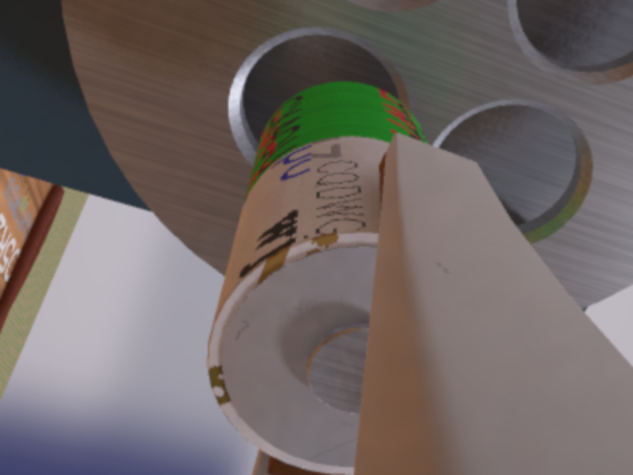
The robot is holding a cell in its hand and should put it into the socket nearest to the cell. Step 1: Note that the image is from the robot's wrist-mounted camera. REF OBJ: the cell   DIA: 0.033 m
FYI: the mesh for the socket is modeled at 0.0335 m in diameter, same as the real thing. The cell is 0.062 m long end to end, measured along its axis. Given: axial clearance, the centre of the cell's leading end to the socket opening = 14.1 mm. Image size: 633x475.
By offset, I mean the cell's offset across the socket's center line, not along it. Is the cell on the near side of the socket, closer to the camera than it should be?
No

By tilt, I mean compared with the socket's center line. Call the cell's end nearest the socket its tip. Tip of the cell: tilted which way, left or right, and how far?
3° to the left

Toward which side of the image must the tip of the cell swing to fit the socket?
Right

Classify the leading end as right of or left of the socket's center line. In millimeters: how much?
5.6 mm right

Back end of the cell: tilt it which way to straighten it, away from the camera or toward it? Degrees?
Away from the camera, 6°

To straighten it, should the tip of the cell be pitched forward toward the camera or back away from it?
The tip should be pitched forward toward the camera.

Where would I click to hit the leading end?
[343, 165]

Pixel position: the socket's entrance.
[319, 117]

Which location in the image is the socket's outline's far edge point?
[313, 187]

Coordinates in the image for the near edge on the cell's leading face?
[352, 81]

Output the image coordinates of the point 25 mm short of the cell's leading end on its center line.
[348, 222]

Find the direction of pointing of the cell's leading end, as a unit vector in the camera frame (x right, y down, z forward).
[-0.08, -0.42, 0.91]

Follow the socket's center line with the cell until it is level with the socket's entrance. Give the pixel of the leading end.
[345, 134]
